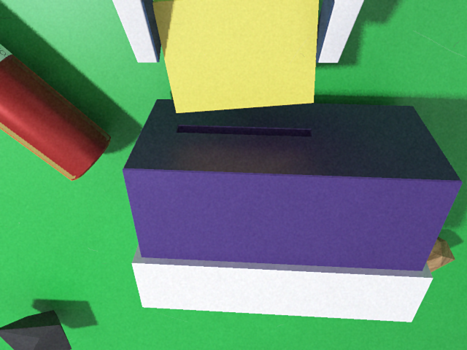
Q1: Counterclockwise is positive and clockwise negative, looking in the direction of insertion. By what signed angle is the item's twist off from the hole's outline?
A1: +3.1°

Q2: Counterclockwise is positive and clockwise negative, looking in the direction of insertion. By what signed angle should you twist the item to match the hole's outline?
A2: -3.1°

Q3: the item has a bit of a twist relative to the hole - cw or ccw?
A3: ccw

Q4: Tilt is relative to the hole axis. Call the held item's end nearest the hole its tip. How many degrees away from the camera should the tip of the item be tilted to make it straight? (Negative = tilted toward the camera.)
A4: -4.0°

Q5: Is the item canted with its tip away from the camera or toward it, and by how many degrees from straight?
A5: Tip away from the camera, 4.0°

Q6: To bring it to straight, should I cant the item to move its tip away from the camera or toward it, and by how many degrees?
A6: Tip toward the camera, 4.0°

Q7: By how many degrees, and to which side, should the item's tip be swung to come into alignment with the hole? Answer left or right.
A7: 5.0 degrees, left
